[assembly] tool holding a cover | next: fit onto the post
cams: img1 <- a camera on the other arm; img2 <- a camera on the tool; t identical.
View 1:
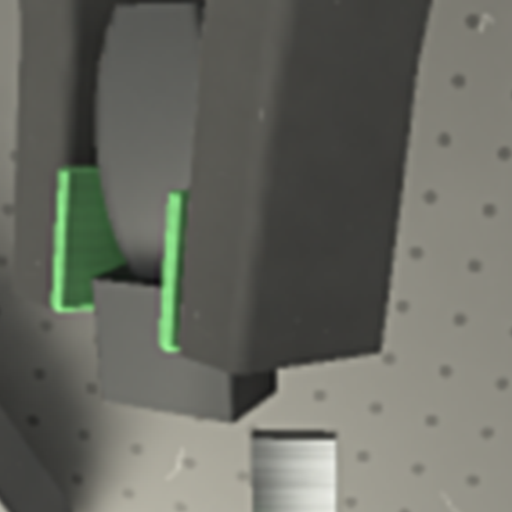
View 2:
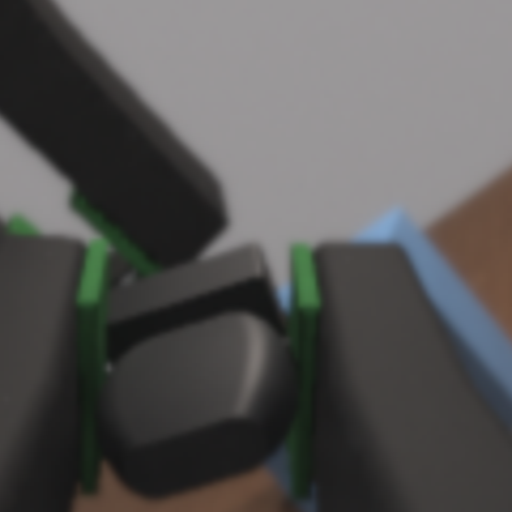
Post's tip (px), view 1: (293, 434)
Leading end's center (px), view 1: (189, 397)
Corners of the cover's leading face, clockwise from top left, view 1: (99, 402), (150, 372), (280, 392), (234, 425)
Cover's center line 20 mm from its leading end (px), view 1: (178, 221)
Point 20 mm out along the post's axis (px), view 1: (291, 257)
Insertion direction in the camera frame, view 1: [0.01, 0.99, 0.16]
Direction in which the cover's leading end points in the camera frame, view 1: [0.04, 0.99, 0.12]
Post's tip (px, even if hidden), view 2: (96, 344)
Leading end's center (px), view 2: (198, 309)
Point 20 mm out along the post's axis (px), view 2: (69, 402)
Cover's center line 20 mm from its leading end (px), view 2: (197, 368)
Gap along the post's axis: 2.5 mm
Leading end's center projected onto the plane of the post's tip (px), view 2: (199, 303)
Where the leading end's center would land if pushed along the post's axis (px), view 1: (190, 418)

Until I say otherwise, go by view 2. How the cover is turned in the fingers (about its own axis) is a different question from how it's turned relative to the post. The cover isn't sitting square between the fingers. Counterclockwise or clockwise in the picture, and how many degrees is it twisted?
Counterclockwise, 21°

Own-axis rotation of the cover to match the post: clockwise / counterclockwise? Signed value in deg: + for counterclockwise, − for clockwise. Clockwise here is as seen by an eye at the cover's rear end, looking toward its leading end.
+22

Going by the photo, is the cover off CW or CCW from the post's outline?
It's off 22° CW.

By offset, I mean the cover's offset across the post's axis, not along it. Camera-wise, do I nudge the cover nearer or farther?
farther

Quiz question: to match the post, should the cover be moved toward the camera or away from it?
Away from it

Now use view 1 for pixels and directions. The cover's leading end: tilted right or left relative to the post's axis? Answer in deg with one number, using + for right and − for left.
+1
